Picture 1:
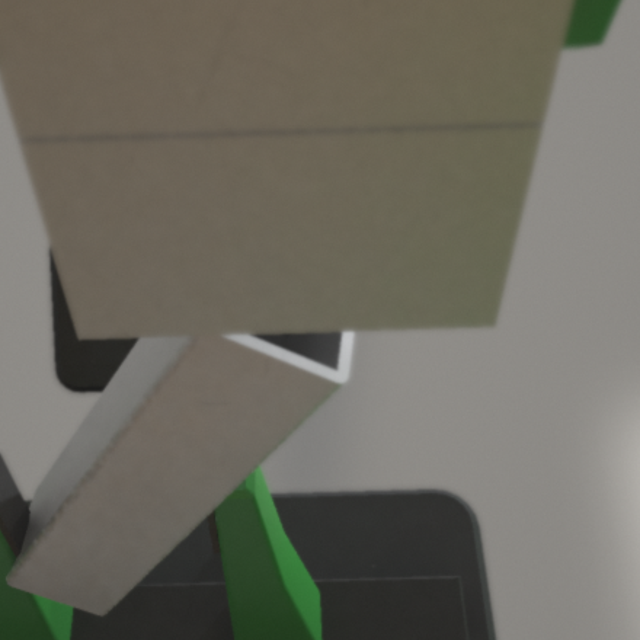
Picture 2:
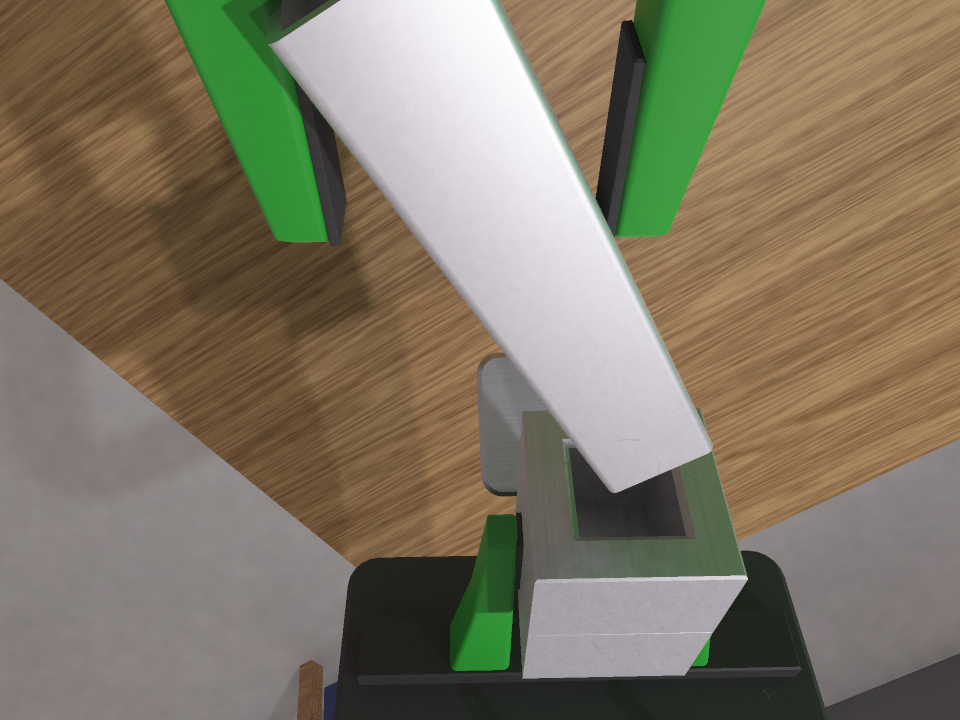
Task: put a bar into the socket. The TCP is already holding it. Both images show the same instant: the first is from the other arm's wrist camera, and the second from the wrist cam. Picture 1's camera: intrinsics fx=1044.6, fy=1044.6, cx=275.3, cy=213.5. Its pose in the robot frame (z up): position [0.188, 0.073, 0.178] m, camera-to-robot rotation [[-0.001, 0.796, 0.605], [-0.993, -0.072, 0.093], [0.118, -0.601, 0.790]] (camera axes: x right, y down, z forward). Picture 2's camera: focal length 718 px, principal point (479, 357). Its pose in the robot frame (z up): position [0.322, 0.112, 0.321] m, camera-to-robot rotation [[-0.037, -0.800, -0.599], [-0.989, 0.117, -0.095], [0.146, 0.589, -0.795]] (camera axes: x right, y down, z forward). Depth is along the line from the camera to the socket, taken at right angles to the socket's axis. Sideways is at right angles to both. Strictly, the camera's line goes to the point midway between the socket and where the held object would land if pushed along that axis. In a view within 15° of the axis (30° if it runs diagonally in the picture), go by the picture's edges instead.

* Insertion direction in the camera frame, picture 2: [0.00, 0.65, 0.76]
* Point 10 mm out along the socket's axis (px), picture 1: (284, 256)
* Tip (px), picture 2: (643, 429)
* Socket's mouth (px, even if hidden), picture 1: (282, 182)
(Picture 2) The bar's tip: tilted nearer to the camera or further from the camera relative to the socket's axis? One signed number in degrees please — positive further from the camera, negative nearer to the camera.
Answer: 12
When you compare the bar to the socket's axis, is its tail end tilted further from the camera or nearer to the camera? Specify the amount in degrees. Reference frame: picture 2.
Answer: 12 degrees nearer
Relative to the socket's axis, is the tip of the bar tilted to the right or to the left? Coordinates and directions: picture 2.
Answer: Right
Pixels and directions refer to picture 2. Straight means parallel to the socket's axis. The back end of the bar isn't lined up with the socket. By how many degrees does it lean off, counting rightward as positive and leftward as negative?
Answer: -24°
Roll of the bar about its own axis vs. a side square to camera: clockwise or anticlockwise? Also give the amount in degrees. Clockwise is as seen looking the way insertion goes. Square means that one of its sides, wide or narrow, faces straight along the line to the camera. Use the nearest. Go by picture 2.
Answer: 6 degrees clockwise
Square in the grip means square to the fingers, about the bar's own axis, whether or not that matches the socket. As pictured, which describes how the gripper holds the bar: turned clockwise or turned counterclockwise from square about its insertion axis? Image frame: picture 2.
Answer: It's held turned counterclockwise from square.
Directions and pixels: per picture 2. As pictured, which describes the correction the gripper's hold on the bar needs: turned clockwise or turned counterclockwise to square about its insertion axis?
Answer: It needs to be turned clockwise.
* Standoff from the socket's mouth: 16 mm
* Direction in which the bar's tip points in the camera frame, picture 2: [0.45, 0.56, 0.70]
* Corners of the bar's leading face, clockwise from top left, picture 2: (579, 410), (673, 367), (715, 450), (610, 495)
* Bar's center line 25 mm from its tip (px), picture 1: (188, 409)
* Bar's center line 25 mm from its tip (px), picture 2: (579, 323)
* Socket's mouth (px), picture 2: (625, 486)
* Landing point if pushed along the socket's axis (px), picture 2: (626, 487)
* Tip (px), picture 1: (286, 292)
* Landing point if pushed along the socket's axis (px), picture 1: (282, 181)
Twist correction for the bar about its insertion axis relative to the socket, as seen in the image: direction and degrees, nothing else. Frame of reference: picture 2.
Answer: clockwise 10°
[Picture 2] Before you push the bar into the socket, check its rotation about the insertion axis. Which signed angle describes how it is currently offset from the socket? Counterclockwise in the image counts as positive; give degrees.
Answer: +10°
